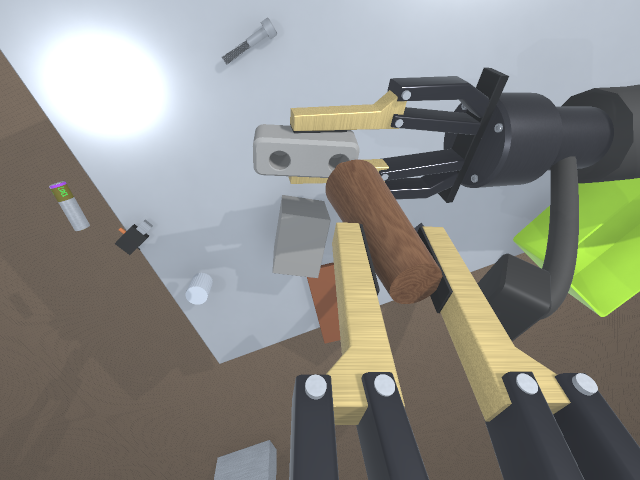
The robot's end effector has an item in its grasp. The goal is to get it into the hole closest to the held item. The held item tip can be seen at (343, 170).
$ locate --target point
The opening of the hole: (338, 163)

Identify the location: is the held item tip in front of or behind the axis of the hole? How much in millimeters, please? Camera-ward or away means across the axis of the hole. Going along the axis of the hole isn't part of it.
In front, 2 mm

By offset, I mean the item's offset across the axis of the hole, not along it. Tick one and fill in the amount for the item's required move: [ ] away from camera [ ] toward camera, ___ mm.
Away from camera, 2 mm

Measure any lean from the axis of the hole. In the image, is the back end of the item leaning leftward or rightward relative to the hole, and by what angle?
Rightward, 9.3°

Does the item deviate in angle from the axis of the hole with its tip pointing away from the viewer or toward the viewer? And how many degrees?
Away, 2.6 deg

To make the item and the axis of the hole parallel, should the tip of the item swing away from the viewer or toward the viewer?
Toward
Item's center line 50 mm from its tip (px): (378, 226)
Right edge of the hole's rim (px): (349, 161)
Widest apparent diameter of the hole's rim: 21 px
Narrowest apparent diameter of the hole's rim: 18 px
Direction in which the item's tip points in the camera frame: [-0.20, -0.57, 0.80]
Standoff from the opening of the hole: 11 mm
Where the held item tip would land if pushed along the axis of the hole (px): (340, 160)
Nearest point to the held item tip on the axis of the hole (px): (341, 174)
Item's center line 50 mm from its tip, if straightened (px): (359, 236)
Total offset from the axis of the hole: 2 mm
